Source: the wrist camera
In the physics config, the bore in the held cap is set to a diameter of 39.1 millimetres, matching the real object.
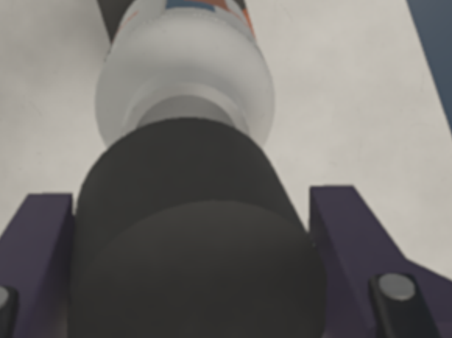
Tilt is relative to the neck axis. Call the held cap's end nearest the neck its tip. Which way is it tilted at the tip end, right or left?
left

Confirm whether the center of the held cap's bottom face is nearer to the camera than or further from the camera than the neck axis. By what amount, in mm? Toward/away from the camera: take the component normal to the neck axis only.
6 mm nearer

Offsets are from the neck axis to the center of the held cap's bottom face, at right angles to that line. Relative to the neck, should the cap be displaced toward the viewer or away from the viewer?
Away from the viewer

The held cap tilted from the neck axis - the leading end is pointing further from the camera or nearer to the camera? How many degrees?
5 degrees nearer

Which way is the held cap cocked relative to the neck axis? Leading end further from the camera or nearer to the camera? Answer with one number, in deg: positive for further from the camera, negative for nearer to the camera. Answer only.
-5

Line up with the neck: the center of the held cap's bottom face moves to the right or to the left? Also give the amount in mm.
1 mm right

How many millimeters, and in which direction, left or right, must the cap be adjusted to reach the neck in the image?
1 mm, right
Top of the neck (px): (185, 146)
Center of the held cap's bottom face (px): (180, 211)
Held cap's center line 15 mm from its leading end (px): (190, 260)
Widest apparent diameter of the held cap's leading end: 209 px
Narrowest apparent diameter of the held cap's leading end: 180 px
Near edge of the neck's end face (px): (185, 85)
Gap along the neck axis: 46 mm
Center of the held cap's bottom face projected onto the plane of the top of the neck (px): (180, 125)
